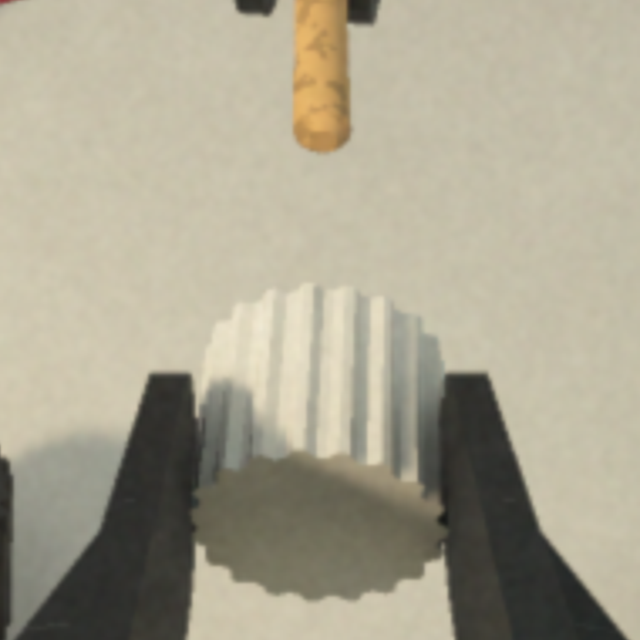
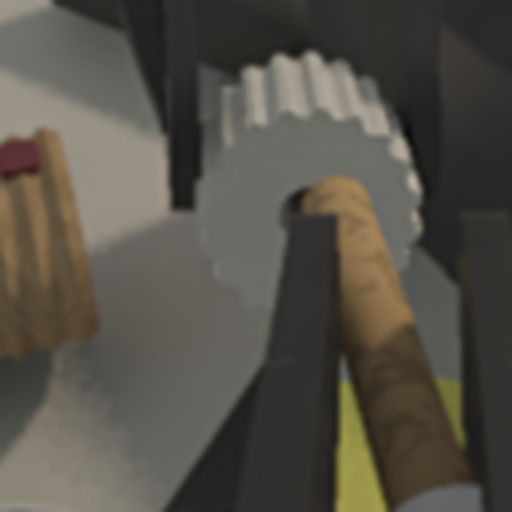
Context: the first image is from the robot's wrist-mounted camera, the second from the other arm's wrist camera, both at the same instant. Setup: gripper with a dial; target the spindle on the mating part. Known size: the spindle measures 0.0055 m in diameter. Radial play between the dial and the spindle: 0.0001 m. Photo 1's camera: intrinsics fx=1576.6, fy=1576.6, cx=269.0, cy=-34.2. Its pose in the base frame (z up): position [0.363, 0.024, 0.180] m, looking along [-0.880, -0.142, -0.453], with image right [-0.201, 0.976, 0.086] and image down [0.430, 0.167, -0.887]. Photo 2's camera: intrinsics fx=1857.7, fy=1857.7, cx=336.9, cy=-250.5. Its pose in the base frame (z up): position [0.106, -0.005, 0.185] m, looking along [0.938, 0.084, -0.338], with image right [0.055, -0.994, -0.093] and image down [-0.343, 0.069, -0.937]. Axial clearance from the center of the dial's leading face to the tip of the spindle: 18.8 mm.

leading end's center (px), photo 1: (324, 363)
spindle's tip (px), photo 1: (322, 141)
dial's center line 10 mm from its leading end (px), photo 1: (320, 460)
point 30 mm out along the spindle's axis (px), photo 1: (326, 405)
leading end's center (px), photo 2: (310, 215)
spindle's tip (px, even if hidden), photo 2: (333, 201)
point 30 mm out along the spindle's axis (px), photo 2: (296, 85)
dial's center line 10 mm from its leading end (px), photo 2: (304, 176)
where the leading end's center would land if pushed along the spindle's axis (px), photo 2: (335, 303)
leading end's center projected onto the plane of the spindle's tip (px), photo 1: (322, 208)
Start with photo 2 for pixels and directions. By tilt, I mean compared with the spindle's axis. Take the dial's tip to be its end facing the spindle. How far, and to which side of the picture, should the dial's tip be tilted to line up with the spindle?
2.8° to the right
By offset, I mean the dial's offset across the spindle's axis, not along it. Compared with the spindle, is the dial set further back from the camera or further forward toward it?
Further back
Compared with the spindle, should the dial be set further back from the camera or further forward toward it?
Further forward
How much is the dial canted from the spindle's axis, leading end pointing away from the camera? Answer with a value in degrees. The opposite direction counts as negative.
-0.9
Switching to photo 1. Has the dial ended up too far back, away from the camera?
Yes
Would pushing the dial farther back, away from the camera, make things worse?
Yes
